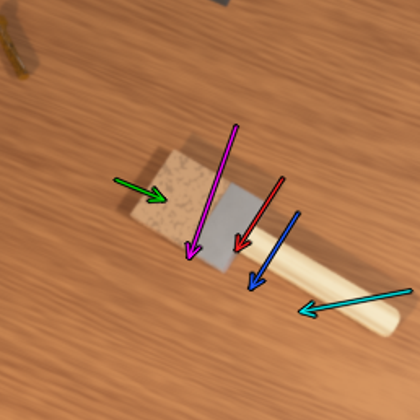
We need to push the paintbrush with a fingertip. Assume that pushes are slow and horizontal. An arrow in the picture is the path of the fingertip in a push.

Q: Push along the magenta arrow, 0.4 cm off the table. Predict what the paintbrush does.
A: It slides, and turns counterclockwise by about 30° (seen from above).
